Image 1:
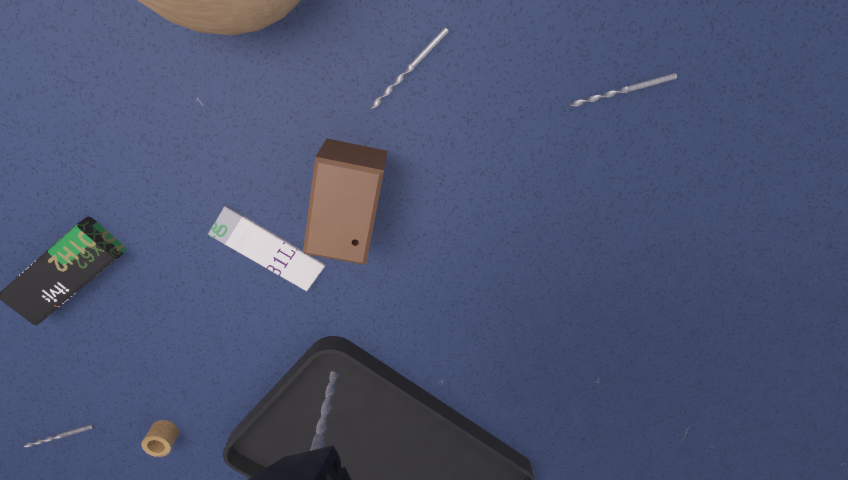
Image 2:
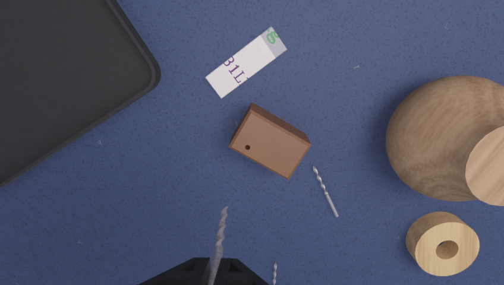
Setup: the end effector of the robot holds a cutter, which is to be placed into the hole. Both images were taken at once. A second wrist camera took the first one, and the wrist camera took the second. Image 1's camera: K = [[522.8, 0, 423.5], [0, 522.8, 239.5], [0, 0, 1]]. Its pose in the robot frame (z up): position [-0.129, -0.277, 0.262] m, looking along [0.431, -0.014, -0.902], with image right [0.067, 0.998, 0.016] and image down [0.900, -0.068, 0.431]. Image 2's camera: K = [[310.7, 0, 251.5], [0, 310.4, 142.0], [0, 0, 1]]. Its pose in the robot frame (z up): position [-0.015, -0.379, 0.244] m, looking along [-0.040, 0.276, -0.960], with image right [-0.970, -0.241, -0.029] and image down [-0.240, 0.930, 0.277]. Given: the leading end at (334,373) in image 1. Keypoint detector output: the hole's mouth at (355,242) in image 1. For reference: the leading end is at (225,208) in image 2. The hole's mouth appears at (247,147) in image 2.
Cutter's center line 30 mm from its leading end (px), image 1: (318,441)
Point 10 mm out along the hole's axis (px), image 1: (353,252)
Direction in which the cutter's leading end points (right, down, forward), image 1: [0.00, -0.40, 0.92]
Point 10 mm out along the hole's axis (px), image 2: (246,151)
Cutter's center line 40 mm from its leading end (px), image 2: (215,271)
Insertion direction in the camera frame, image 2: [0.03, -0.28, 0.96]
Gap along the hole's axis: 89 mm
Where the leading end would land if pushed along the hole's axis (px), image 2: (239,147)
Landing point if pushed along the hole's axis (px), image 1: (360,253)
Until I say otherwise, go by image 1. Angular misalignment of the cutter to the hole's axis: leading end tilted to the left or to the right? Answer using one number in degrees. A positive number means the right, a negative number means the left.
+1.3
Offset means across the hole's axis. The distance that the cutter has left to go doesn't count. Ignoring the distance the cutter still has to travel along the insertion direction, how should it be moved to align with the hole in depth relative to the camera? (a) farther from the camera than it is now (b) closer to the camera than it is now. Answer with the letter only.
b
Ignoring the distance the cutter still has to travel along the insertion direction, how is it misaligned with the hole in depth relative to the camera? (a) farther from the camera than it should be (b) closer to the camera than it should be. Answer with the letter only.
a
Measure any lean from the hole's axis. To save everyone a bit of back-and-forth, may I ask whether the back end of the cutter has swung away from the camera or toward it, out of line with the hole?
Toward
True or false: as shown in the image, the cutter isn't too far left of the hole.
True
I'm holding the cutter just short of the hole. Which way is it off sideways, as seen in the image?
Right.
